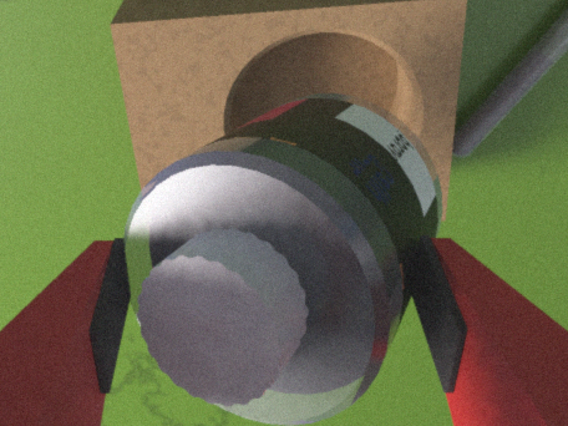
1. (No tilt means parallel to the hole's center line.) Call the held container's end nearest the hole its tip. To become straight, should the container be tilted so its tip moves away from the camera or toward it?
It should be tilted so its tip moves toward the camera.
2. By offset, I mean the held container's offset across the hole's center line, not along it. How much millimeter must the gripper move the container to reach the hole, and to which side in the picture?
1 mm to the right
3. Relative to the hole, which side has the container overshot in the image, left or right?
Left
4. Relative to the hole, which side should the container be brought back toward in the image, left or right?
Right
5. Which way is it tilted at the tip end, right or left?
right
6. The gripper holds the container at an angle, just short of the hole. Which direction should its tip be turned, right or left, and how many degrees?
Left, 21 degrees
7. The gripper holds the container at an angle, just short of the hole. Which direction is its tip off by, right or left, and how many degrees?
Right, 21 degrees
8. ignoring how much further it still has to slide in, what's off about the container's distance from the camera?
it's too far
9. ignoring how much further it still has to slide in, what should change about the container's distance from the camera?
make it closer
